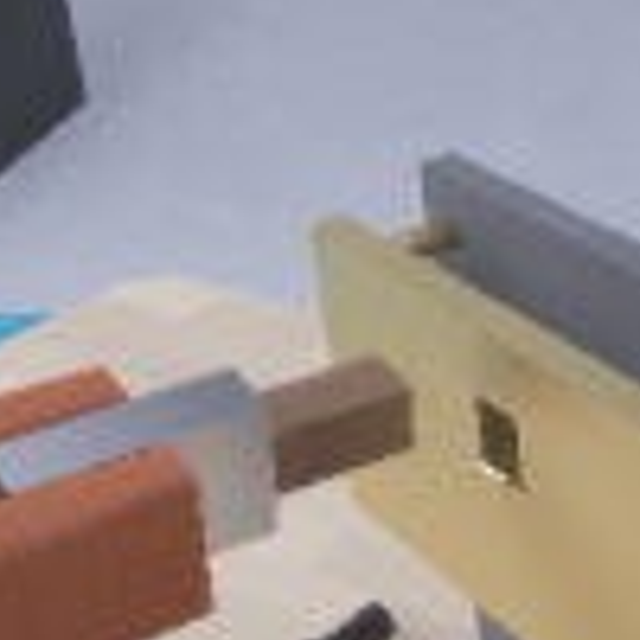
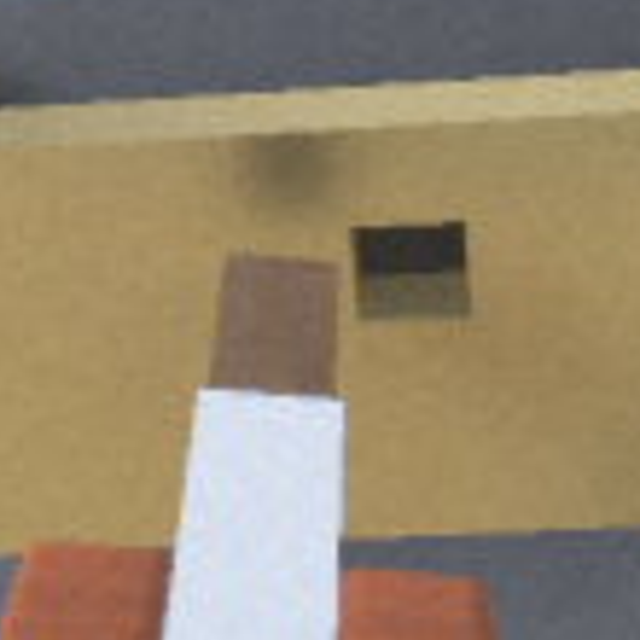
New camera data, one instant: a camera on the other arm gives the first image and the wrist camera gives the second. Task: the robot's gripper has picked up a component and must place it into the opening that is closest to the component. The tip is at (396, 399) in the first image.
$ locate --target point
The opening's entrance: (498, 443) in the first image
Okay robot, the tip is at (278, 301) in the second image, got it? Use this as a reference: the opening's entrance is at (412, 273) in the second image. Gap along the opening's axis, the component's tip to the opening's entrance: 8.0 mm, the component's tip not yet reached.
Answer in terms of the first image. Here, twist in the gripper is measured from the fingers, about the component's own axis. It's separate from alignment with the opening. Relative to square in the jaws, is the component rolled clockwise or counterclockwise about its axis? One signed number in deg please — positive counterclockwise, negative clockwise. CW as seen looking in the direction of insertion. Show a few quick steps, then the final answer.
Across its tip, its midline runs from (394, 370) to (397, 428)
Square in the fingers, that would run from (394, 370) to (397, 428)
So it's rolled about 0°
Answer: 0
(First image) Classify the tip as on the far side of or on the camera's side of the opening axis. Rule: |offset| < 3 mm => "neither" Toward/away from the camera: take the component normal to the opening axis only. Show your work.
The first image: tip at (396, 399), opening at (498, 443)
The second image: tip at (278, 301), opening at (412, 273)
Let g be the gap along the axis, d the offset away from the first image's camera, and s the offset downward in the first image
s ≈ -9.4 mm
In the first image it looks 10.1 mm out along the axis: 0.91 g + 0.41 d + 0.01 s = 10.1
In the second image it looks -10.9 mm across the axis (right is positive): -0.84 d + 0.54 s = -10.9
Solving: g = 8.1 mm, d = 6.9 mm
Answer: Far side
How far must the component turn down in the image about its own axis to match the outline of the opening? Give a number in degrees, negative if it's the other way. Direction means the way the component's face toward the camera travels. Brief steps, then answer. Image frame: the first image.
Across its tip, its midline runs from (394, 370) to (397, 428)
Matched to the opening, that would run from (391, 368) to (400, 430)
So it's rolled about 10° down in the image
Answer: -10
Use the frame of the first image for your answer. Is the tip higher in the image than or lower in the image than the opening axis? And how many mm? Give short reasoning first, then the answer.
Tip at (396, 399), opening at (498, 443)
Gap along the axis ≈ 8.0 mm
Pushed straight in, it lands at (451, 380)
Its miss has a component of 75.1 px up in the image
Scale that way ≈ 8.01 px/mm
Offset = 75.1 / 8.01 = 9.4 mm
Answer: Higher, 9.4 mm
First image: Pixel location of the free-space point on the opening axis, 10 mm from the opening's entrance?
(428, 469)
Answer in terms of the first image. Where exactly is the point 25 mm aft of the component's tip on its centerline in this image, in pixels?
(215, 463)
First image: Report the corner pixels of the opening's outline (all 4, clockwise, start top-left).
(474, 395), (515, 421), (522, 492), (482, 463)
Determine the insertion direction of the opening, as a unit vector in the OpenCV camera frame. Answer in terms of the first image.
[0.87, -0.32, 0.37]
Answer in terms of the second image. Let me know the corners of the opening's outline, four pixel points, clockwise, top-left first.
(350, 230), (464, 223), (472, 316), (360, 322)
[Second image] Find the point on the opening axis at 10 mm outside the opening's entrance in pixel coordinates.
(414, 361)
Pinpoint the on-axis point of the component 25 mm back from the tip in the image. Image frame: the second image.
(255, 571)
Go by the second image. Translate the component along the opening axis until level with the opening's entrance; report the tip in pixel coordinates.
(284, 234)
